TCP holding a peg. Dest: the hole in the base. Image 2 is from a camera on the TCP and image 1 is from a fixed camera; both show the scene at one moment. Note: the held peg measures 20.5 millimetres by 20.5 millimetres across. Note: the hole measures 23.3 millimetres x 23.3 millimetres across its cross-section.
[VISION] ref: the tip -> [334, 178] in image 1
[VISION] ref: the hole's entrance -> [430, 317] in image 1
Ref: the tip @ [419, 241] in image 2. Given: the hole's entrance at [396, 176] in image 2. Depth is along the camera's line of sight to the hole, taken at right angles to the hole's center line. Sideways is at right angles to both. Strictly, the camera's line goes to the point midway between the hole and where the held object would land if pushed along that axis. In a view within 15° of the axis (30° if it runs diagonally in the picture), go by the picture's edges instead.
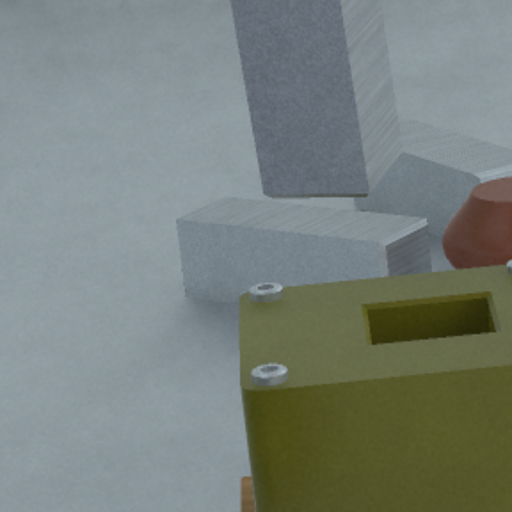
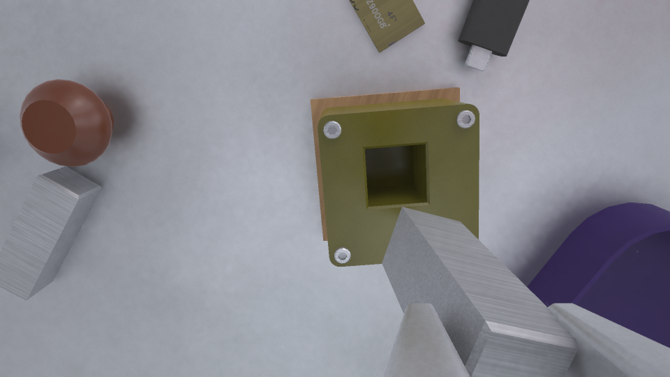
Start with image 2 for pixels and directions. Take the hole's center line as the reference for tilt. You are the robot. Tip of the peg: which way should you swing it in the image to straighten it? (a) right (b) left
a
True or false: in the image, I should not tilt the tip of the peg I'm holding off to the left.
True
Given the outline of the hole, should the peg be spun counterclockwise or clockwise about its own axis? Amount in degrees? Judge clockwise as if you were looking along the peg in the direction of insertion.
Counterclockwise, 21°
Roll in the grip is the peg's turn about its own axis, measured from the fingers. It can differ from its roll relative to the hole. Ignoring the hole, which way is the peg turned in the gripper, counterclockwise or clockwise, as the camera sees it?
It's turned clockwise in the gripper.
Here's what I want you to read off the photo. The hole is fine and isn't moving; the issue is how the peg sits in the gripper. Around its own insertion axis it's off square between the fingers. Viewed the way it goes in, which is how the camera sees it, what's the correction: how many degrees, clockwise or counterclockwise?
17 degrees counterclockwise
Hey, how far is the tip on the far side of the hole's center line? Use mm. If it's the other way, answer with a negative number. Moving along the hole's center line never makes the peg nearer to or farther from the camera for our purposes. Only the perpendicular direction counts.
14.9
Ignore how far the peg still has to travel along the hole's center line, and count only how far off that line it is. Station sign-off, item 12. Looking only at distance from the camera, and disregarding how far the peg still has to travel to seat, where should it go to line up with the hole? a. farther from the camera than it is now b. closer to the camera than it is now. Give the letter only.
b
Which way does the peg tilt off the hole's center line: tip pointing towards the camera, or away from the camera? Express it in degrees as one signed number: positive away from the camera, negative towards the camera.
-5
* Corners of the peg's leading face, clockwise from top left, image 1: [304, 161], [395, 160], [366, 197], [273, 198]
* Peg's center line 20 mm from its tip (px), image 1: [318, 75]
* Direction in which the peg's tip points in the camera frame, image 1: [0.11, 0.88, 0.47]
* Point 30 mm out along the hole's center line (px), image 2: [409, 197]
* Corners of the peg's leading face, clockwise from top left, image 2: [403, 209], [454, 222], [435, 270], [385, 259]
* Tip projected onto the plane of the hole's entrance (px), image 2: [405, 213]
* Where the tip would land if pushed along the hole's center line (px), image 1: [350, 330]
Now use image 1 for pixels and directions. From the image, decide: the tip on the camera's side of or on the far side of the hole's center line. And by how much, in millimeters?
Camera's side, 3.1 mm
